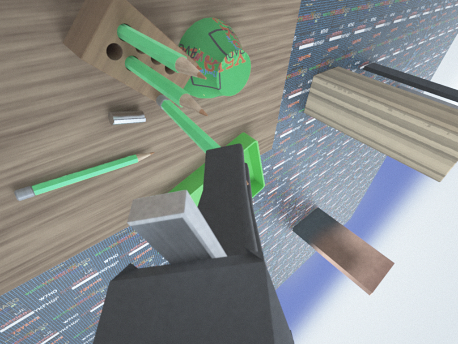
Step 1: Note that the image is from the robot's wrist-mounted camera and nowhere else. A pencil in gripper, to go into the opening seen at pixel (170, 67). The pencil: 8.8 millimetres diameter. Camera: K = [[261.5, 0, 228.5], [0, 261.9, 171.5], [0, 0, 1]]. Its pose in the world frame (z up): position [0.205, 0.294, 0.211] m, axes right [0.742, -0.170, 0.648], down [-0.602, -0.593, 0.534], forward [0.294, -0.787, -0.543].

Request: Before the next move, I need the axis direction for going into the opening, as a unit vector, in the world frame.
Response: [0.00, 0.00, -1.00]
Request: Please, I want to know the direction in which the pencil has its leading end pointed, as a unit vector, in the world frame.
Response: [0.13, -0.14, -0.98]
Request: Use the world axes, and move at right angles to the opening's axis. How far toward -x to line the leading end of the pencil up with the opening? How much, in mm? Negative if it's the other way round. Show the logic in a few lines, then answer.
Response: Move toward the bottom of the picture ≈ -24.2 mm, along [-0.86, -0.50, 0.00]
Move away from the viewer ≈ -5.1 mm, along [0.50, -0.86, 0.00]
x: -24.2 × -0.86 + -5.1 × 0.5 = 18.3 mm
Final answer: -18.3
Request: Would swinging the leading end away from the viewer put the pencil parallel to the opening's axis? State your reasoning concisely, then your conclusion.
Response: If it were straight, the pencil would be seen about 37° from end-on
It's seen about 27° from end-on
Its back end leans 37 - 27 = 10° toward the viewer, so its leading end points away from the viewer
Final answer: No
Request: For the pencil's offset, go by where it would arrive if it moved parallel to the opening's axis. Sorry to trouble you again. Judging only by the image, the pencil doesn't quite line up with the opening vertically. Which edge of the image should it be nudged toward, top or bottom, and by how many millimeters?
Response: Top, 24.2 mm
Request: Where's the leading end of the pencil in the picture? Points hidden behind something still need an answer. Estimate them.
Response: [161, 100]
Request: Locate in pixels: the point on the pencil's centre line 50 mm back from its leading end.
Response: [188, 126]
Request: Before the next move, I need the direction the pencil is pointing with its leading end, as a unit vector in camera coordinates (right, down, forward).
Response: [-0.52, -0.52, 0.68]
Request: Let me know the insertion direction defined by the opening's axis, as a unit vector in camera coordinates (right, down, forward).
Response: [-0.65, -0.53, 0.54]
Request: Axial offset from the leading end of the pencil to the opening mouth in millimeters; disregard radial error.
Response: 3.2 mm
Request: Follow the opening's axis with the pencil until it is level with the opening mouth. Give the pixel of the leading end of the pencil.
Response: [159, 98]
